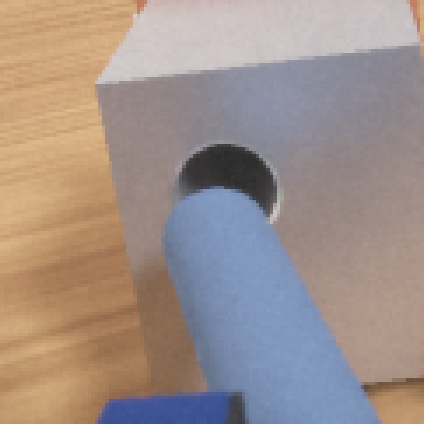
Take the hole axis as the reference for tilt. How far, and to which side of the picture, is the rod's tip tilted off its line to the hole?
12° to the left

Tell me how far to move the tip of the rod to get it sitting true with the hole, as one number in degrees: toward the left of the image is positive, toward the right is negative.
-12°
